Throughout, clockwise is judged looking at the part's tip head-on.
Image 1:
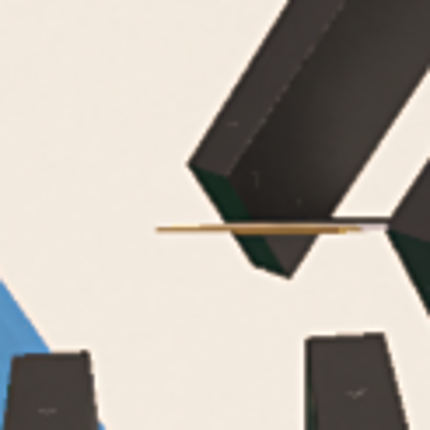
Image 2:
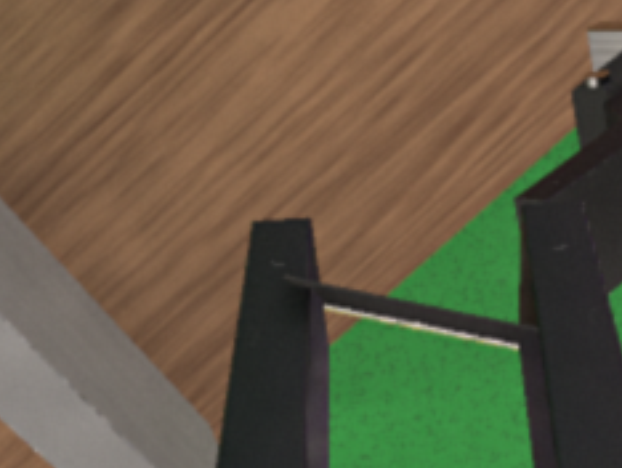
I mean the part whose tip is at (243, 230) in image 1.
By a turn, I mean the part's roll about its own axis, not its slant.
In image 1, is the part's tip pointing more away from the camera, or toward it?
toward

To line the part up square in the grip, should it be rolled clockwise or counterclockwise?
clockwise
